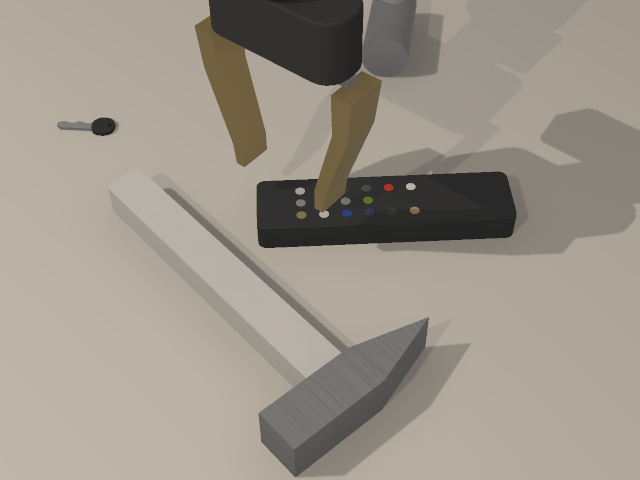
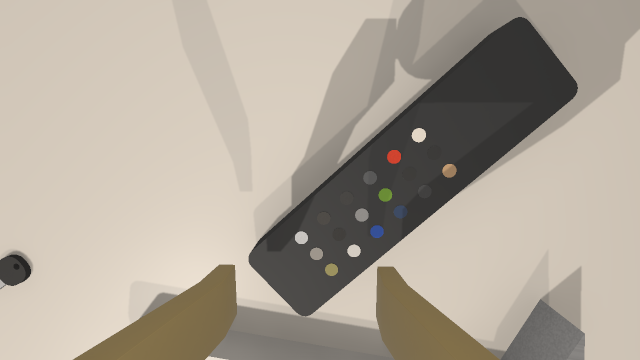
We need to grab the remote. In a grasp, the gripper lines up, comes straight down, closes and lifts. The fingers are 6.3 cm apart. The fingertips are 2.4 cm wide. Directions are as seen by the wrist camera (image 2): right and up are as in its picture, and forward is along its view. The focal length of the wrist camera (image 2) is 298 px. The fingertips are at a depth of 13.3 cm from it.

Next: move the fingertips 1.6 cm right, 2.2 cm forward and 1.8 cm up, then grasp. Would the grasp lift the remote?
No
